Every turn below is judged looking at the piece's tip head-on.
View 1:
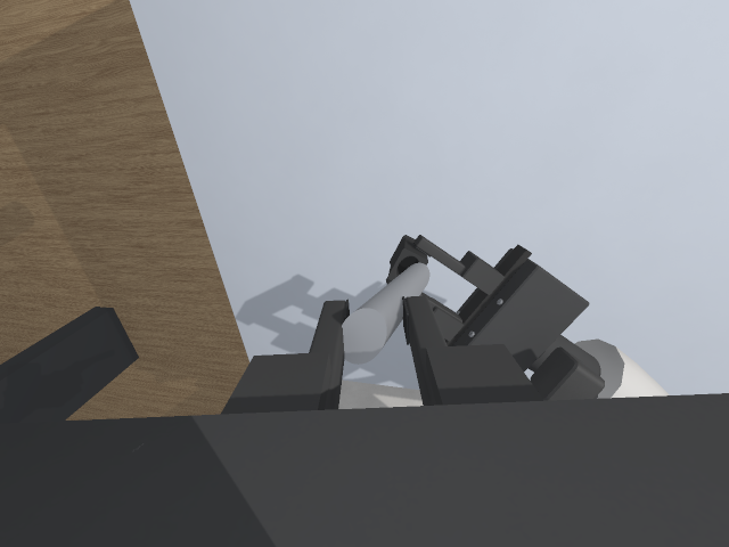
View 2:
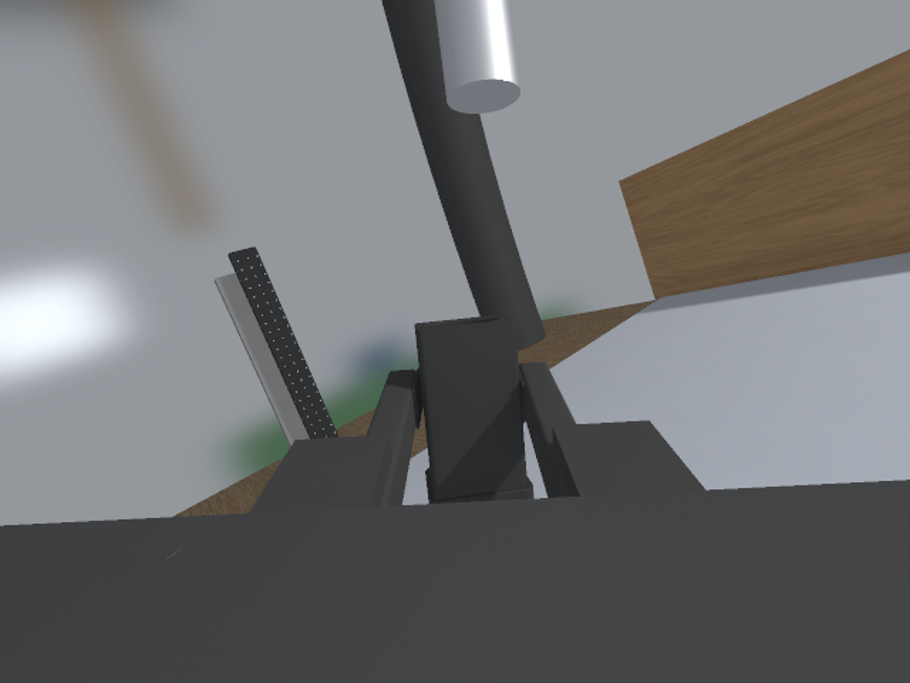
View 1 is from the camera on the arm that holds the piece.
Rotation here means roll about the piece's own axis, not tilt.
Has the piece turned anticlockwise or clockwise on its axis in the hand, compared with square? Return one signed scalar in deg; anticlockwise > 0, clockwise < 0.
33

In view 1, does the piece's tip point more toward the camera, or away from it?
away

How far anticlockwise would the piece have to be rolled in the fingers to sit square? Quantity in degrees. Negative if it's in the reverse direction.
-33
